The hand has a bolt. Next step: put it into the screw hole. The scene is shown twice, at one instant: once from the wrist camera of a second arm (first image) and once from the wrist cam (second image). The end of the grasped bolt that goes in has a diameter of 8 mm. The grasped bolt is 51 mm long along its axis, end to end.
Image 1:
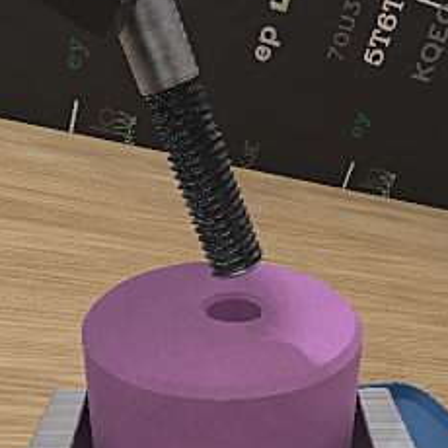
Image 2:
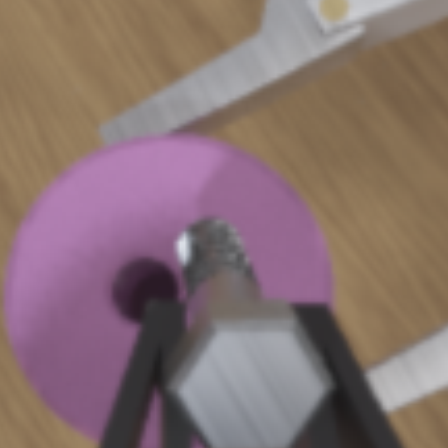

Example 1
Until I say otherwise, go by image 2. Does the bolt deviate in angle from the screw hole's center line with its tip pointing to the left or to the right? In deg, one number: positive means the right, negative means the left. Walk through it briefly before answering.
Tip at (209, 246)
50 mm back along its center line: (251, 388)
If it were straight, that would be at (195, 193)
The difference has a component of 53.9 px to the right
At about 11.78 px/mm, that's 53.9 / 11.78 = 4.6 mm
Its rear end leans asin(4.6 / 50) = 5° that way, so its tip points to the left
=> -5

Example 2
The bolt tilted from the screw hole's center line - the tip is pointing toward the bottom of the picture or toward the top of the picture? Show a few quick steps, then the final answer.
Tip at (209, 246)
50 mm back along its center line: (251, 388)
If it were straight, that would be at (195, 193)
The difference has a component of 193.4 px toward the bottom of the picture
At about 11.58 px/mm, that's 193.4 / 11.58 = 16.7 mm
Its rear end leans asin(16.7 / 50) = 20° that way, so its tip points toward the top of the picture
=> up

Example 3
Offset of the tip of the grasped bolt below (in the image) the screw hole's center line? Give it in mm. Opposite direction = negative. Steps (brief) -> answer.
Tip at (209, 246), screw hole at (144, 290)
Gap along the axis ≈ 11.3 mm
Pushed straight in, it lands at (211, 254)
Its miss has a component of 35.7 px toward the top of the picture
Scale that way ≈ 7.51 px/mm
Offset = 35.7 / 7.51 = 4.8 mm
=> -4.8

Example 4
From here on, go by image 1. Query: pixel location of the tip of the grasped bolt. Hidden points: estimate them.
(238, 267)

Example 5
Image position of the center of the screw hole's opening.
(234, 306)

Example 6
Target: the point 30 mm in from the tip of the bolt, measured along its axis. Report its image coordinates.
(158, 51)

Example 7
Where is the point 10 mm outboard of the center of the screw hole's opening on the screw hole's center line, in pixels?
(235, 248)

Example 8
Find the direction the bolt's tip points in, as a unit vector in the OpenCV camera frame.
[0.33, 0.86, 0.40]

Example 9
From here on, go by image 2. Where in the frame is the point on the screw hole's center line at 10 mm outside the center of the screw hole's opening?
(138, 286)

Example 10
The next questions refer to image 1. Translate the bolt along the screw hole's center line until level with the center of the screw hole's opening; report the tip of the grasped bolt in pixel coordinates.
(237, 337)

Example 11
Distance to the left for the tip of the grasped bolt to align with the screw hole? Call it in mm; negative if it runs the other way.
0.6
